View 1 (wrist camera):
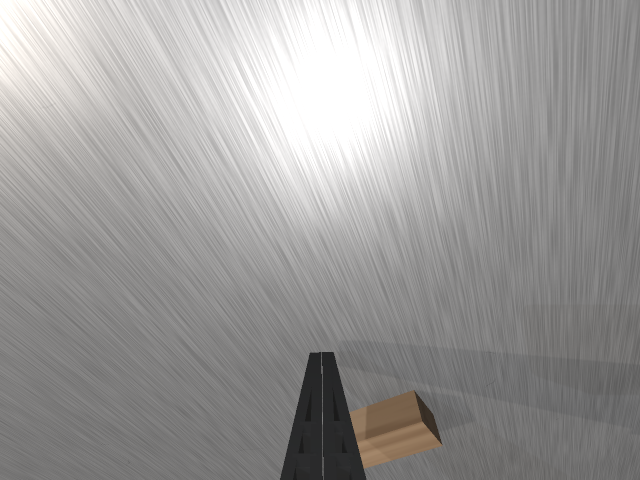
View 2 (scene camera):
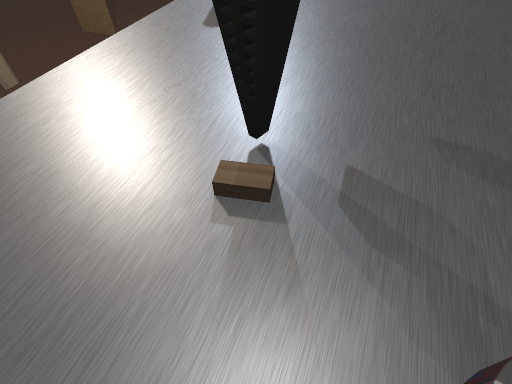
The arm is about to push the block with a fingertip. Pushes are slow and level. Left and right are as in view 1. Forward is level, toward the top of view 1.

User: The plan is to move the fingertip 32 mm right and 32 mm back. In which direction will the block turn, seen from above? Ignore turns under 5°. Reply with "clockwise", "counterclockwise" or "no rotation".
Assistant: clockwise
